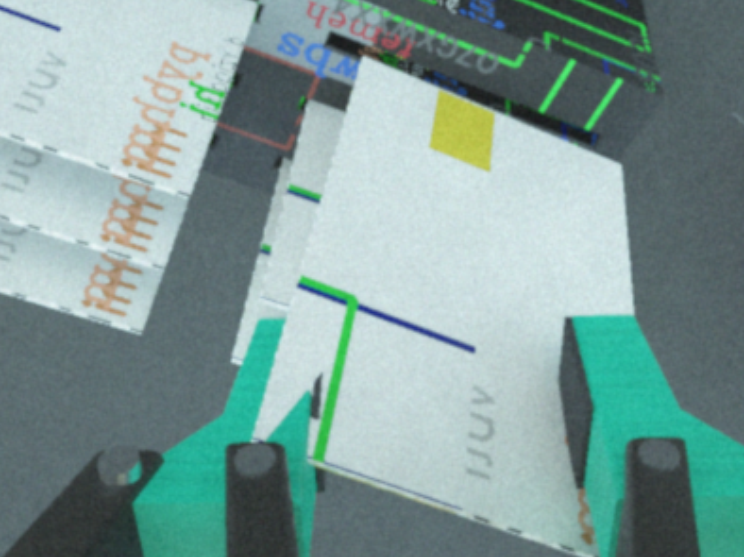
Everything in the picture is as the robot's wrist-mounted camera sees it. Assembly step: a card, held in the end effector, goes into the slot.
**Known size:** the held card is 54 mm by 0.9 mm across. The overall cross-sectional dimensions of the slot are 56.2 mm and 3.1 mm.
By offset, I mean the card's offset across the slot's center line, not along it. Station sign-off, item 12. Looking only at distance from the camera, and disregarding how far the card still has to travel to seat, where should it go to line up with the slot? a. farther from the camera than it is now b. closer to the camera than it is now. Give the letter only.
b

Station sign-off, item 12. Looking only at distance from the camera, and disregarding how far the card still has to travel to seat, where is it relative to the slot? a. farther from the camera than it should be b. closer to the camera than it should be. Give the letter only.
a

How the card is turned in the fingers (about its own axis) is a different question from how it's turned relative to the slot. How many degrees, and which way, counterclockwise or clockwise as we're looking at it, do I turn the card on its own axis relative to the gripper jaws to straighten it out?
23 degrees counterclockwise

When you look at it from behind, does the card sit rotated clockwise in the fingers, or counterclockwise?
clockwise

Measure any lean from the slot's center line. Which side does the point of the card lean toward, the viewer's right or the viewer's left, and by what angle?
The viewer's right, 3°

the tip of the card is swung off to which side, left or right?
right

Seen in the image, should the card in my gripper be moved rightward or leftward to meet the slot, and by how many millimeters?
Leftward, 5 mm

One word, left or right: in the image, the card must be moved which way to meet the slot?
left

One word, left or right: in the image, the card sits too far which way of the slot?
right
